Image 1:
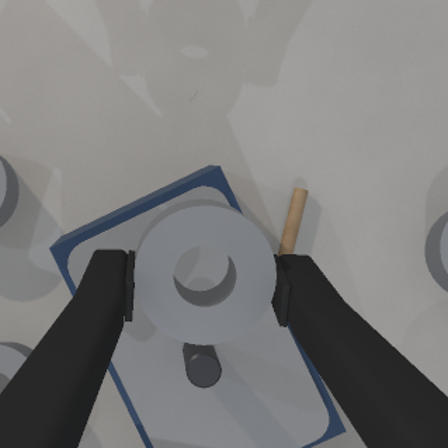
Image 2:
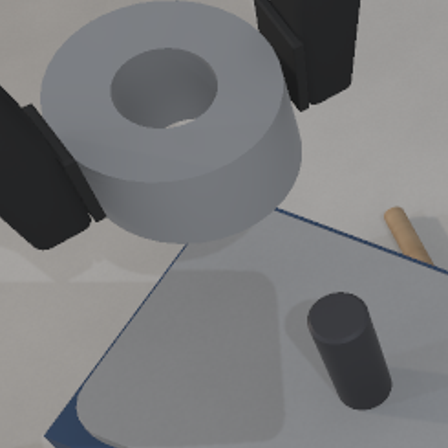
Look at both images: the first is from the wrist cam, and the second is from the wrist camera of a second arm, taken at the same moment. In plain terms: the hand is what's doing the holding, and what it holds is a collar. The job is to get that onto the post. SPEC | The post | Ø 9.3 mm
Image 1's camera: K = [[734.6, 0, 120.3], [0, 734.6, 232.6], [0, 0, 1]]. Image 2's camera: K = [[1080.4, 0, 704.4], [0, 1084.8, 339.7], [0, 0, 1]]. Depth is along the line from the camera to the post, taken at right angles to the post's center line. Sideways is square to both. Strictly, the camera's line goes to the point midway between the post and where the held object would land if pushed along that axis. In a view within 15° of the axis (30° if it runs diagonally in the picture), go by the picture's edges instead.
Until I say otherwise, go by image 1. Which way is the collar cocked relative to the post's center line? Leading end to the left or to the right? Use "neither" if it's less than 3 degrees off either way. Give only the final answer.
neither

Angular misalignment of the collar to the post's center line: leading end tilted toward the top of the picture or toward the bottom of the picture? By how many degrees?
up, 5 degrees

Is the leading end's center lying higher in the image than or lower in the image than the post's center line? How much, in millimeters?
higher, 29.2 mm

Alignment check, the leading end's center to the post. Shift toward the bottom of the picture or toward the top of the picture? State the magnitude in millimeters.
down, 29.2 mm

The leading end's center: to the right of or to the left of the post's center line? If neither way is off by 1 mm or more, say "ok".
left

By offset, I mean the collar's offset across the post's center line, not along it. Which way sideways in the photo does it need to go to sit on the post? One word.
right

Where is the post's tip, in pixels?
[203, 371]

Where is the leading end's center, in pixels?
[199, 263]

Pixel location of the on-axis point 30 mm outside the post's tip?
[212, 404]

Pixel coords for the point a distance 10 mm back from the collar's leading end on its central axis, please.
[202, 270]

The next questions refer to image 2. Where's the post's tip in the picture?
[337, 316]

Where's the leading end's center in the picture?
[194, 155]

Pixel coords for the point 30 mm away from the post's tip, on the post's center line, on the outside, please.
[292, 200]

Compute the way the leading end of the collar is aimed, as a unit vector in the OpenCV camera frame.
[-0.16, 0.43, 0.89]

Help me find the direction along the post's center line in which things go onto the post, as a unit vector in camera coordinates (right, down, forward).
[-0.10, 0.48, 0.87]

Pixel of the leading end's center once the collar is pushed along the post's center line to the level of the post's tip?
[218, 203]

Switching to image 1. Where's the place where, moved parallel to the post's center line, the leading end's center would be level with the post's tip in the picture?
[197, 258]

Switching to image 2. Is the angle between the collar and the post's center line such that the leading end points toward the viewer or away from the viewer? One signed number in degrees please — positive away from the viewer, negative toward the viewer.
4
